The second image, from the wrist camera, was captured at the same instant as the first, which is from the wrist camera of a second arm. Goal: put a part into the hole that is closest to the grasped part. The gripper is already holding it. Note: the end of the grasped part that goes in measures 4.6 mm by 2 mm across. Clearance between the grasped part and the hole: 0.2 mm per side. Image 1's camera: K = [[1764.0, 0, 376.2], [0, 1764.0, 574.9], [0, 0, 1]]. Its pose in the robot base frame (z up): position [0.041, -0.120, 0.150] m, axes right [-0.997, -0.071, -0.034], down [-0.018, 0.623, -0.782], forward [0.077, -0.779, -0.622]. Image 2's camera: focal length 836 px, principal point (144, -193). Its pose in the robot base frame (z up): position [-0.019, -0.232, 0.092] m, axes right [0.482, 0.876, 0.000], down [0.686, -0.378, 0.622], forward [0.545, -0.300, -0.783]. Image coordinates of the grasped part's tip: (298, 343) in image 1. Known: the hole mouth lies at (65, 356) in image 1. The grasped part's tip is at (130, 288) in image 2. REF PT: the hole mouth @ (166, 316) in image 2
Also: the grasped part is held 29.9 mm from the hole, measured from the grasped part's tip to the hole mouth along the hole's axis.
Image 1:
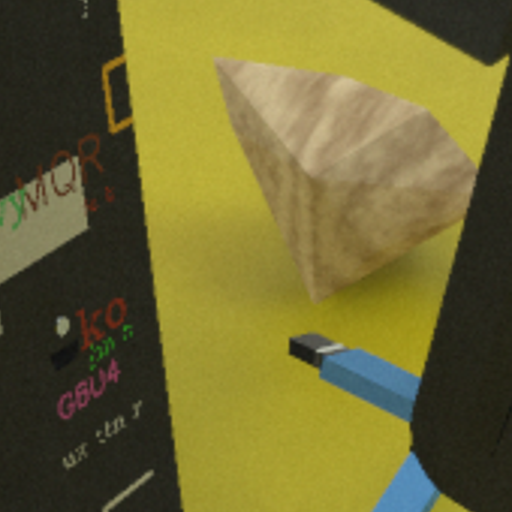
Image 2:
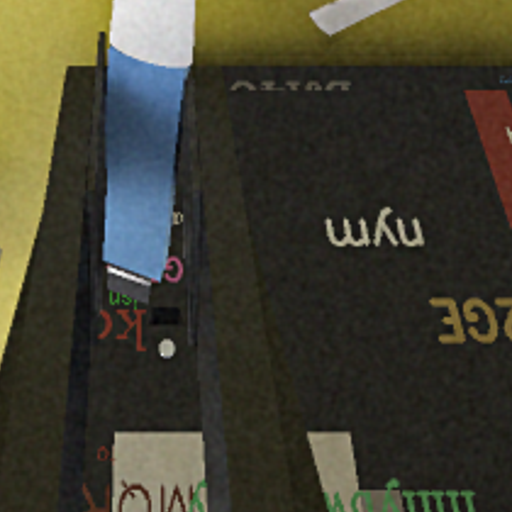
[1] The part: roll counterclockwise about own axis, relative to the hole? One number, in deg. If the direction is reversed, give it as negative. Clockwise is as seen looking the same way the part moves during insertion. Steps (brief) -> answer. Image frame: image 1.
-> Across its tip, its midline runs from (296, 351) to (301, 334)
Matched to the hole, that would run from (298, 350) to (299, 335)
So it's rolled about 19° clockwise
Final answer: -19

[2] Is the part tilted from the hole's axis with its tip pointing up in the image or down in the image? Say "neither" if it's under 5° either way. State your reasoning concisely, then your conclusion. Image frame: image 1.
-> Tip at (298, 343)
10 mm back along its center line: (375, 380)
If it were straight, that would be at (378, 368)
The difference has a component of 12.8 px down in the image
At about 9.81 px/mm, that's 12.8 / 9.81 = 1.3 mm
Its tail end leans asin(1.3 / 10) = 7° that way, so its tip points up in the image
Final answer: up

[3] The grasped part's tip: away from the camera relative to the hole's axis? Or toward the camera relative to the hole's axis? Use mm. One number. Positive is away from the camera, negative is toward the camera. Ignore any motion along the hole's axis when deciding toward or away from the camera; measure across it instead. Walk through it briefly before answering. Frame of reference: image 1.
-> Image 1: tip at (298, 343), hole at (65, 356)
Image 2: tip at (130, 288), hole at (166, 316)
Let g be the gap along the axis, d the offset away from image 1's camera, and s the offset downward in image 1
s ≈ -9.2 mm
In image 1 it looks 22.4 mm out along the axis: 0.79 g + 0.62 d + 0.02 s = 22.4
In image 2 it looks -3.9 mm across the axis (right is positive): -0.82 d + 0.57 s = -3.9
Solving: g = 29.9 mm, d = -1.6 mm
Final answer: -1.6
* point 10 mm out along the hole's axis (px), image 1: (134, 379)
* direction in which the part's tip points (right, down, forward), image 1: [-0.81, -0.44, 0.40]
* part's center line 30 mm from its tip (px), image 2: (146, 98)
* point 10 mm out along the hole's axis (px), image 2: (167, 284)
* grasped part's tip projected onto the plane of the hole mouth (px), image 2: (133, 387)
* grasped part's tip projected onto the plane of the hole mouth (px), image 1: (80, 274)

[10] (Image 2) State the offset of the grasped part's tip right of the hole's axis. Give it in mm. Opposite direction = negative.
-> -4.3

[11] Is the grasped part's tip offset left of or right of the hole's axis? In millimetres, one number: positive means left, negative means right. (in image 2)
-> 4.3

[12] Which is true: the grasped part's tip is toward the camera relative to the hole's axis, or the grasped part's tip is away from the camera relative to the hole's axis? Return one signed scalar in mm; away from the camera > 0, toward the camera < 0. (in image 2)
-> -8.4

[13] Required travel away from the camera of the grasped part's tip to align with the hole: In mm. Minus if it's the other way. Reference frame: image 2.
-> 8.4
